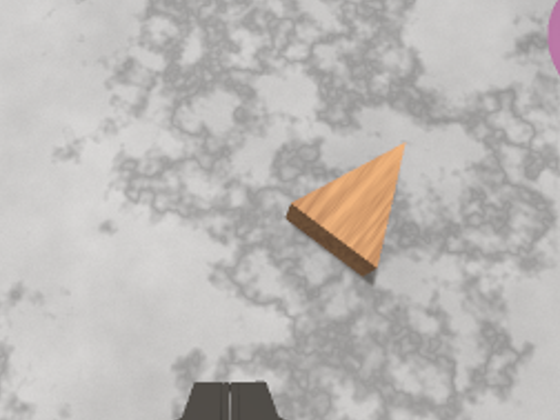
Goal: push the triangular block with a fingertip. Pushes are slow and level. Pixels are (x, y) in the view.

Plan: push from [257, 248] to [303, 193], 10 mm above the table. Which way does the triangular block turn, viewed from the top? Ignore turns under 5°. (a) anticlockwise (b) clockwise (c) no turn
b
